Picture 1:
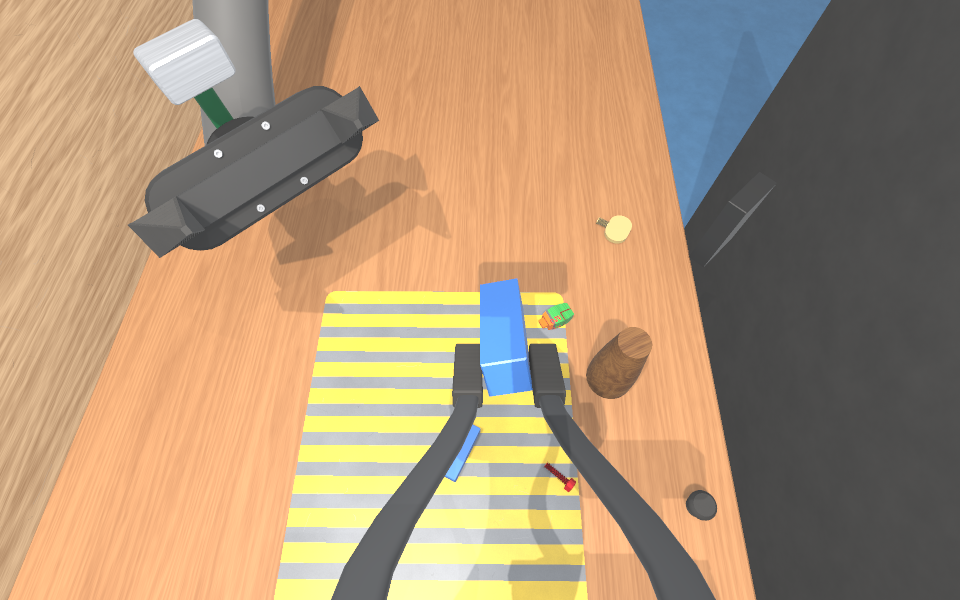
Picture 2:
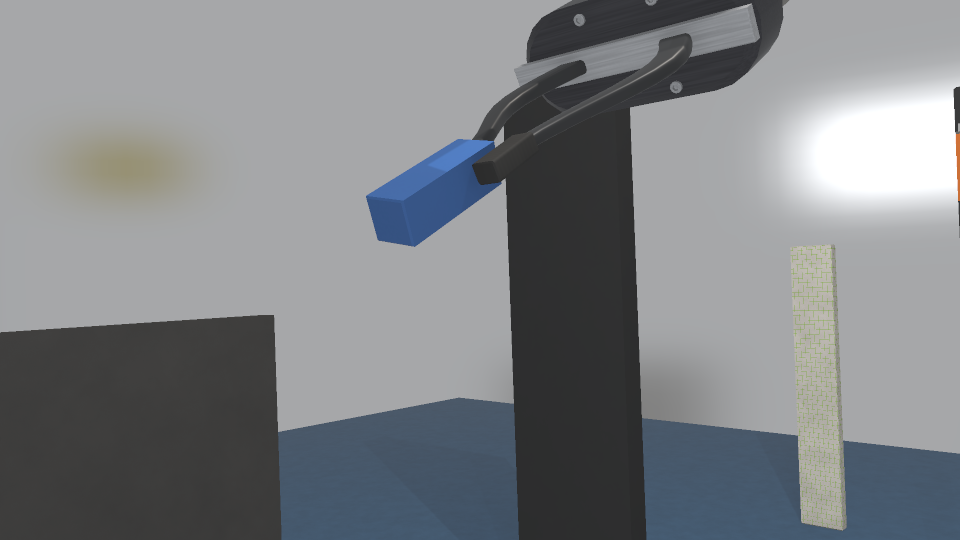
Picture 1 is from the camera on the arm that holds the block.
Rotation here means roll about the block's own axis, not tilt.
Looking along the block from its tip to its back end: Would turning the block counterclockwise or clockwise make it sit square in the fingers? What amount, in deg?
11.7° counterclockwise
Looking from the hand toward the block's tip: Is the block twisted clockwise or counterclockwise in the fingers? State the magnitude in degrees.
11.7° counterclockwise
